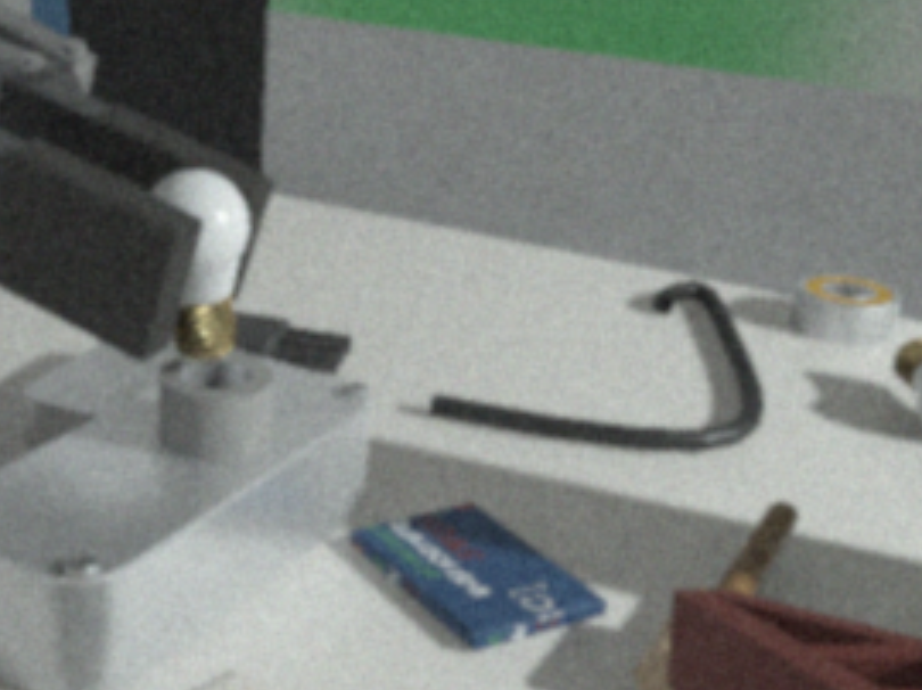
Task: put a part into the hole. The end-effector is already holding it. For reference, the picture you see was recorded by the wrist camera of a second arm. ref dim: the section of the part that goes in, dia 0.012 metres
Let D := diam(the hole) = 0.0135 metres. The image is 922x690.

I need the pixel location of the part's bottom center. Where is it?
(205, 345)

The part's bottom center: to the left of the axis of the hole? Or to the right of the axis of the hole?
left

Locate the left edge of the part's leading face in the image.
(174, 347)

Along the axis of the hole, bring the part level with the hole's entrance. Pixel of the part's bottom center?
(204, 369)

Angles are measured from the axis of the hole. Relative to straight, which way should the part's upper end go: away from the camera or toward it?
Its upper end should go away from the camera.

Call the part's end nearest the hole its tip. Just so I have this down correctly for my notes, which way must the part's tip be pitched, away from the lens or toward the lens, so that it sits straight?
Toward

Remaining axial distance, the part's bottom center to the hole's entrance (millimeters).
4.8 mm

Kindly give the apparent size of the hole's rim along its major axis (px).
71

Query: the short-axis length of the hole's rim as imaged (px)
28

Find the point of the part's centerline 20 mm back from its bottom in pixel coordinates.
(196, 248)

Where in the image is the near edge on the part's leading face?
(204, 361)

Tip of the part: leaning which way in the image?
Right

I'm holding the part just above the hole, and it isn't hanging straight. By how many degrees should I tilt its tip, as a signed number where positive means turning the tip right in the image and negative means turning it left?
-5°

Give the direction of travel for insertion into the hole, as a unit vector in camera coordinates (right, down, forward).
[-0.02, 0.86, 0.52]

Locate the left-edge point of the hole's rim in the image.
(180, 373)

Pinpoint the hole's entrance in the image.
(216, 374)

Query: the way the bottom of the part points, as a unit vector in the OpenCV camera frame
[0.08, 0.77, 0.63]

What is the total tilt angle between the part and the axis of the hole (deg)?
10

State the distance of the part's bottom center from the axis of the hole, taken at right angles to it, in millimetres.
3.4
